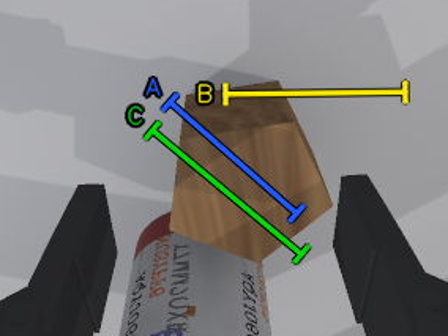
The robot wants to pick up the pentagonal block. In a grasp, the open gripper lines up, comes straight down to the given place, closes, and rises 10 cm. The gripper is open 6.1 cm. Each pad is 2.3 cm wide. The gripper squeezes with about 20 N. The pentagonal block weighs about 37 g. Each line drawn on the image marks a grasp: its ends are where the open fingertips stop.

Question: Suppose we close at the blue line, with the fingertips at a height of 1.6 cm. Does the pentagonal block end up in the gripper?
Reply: Yes.
